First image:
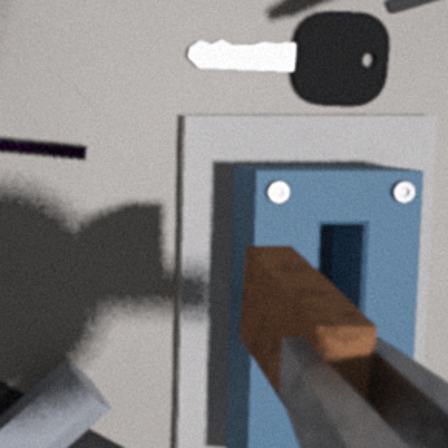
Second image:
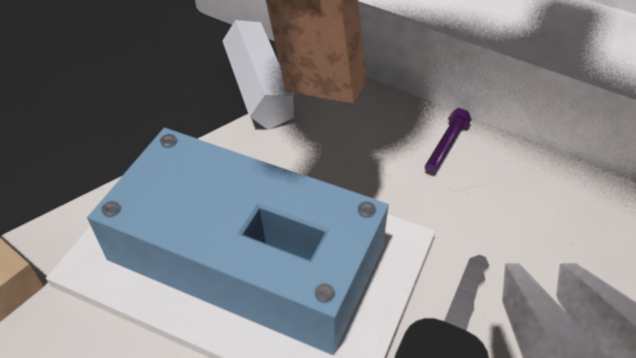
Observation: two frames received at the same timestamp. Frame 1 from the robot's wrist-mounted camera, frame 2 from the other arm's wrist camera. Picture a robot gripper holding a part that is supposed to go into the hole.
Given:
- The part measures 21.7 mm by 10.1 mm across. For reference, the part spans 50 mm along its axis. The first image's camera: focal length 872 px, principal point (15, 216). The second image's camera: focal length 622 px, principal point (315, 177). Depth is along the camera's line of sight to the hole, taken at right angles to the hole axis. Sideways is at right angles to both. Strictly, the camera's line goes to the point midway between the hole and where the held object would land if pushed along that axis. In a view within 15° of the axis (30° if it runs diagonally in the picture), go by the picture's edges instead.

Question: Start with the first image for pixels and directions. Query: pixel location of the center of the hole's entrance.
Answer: (341, 268)
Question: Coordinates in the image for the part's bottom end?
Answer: (263, 290)
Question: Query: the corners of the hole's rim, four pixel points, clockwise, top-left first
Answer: (321, 224), (365, 224), (361, 310), (318, 310)
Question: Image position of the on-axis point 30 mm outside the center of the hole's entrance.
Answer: (389, 290)
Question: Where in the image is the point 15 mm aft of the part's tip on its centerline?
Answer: (283, 314)
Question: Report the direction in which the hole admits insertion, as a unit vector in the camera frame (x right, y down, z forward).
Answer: [0.00, -0.11, 0.99]
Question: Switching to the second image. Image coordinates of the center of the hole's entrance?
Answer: (283, 231)
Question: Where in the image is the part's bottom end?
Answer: (326, 89)
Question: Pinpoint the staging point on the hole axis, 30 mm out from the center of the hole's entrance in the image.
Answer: (278, 166)
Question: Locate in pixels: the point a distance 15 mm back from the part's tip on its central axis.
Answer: (319, 46)
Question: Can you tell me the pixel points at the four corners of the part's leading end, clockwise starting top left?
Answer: (302, 77), (361, 86), (351, 103), (291, 92)
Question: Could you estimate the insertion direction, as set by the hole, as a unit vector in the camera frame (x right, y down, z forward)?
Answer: [0.01, 0.65, 0.76]
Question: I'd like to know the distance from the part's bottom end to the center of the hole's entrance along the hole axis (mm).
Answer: 33.4 mm
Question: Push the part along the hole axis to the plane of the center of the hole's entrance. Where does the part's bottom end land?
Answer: (325, 165)
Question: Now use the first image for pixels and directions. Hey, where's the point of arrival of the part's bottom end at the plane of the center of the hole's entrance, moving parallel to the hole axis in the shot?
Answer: (227, 265)
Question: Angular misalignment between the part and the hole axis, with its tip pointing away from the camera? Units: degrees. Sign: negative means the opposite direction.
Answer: -4
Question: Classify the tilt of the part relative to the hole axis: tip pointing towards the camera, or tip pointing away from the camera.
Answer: Towards
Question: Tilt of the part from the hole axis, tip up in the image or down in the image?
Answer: Up
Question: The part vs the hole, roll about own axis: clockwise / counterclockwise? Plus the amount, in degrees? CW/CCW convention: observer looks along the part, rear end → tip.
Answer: 0 deg
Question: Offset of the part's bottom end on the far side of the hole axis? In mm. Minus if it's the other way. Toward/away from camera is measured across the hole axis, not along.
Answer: -26.7
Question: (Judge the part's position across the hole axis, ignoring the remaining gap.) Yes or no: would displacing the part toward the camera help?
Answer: No
